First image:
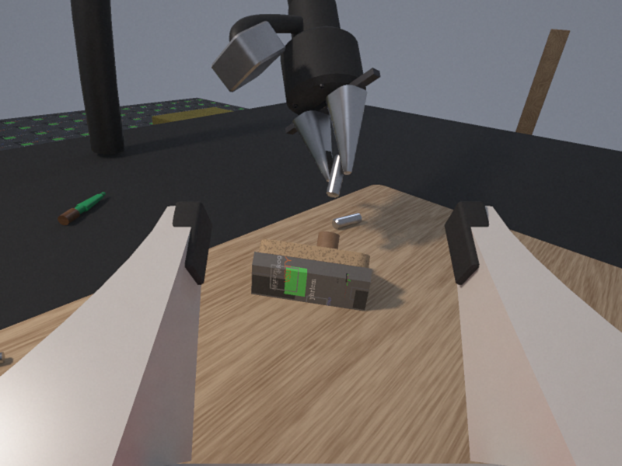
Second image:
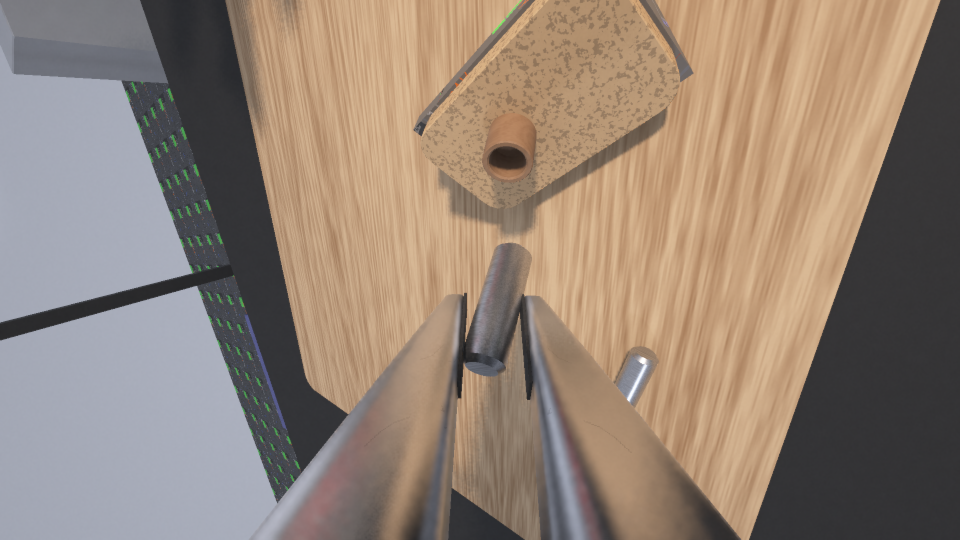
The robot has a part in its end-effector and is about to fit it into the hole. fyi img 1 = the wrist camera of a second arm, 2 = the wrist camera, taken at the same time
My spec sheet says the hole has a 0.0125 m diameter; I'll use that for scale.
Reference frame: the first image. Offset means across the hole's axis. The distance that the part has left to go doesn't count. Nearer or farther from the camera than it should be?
farther
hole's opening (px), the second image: (507, 163)
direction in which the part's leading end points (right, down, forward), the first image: [-0.22, 0.96, -0.16]
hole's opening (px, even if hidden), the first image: (329, 234)
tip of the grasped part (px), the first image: (332, 195)
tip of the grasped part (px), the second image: (513, 251)
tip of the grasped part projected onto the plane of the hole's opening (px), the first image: (326, 235)
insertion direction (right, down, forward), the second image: [0.16, -0.80, 0.57]
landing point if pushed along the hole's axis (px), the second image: (524, 172)

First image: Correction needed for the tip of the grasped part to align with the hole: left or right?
right

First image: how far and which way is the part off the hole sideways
1.9 mm left

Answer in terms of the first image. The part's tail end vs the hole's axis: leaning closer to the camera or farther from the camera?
closer

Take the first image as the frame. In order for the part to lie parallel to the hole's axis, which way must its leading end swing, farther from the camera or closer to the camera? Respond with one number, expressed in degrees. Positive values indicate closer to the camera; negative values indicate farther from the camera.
4

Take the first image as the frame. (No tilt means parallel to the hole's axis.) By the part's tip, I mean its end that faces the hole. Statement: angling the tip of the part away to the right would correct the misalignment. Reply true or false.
true
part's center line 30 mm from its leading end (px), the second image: (487, 348)
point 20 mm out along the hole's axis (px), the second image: (499, 206)
